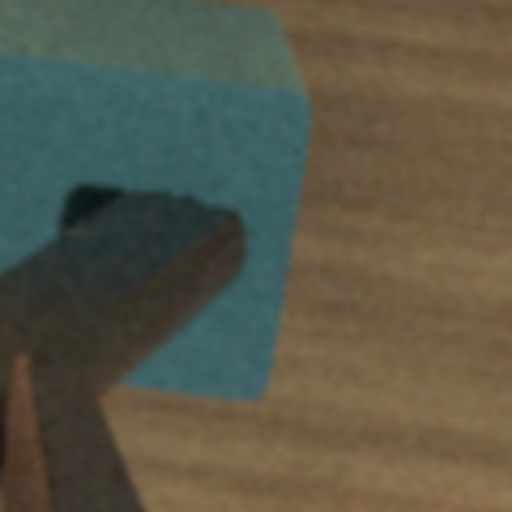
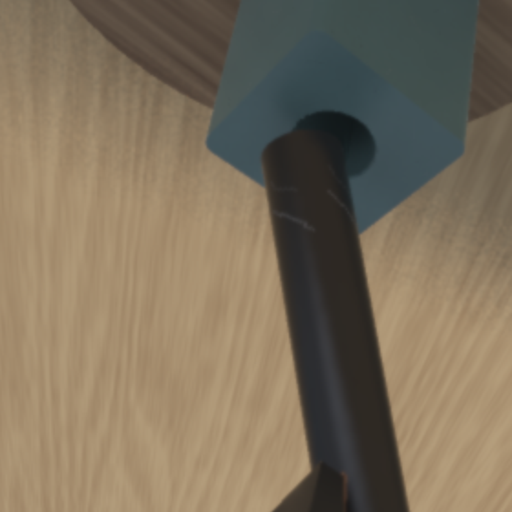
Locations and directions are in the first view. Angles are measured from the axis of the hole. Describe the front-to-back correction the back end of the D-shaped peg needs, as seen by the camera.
Leaning away from the camera

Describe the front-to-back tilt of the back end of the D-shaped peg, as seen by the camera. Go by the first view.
Leaning toward the camera

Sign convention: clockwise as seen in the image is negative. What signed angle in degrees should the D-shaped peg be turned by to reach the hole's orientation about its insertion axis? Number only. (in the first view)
-3

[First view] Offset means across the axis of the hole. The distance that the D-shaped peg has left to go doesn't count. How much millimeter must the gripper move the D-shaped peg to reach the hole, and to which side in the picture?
3.8 mm to the left

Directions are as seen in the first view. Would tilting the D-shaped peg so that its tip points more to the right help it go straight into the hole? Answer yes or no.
no
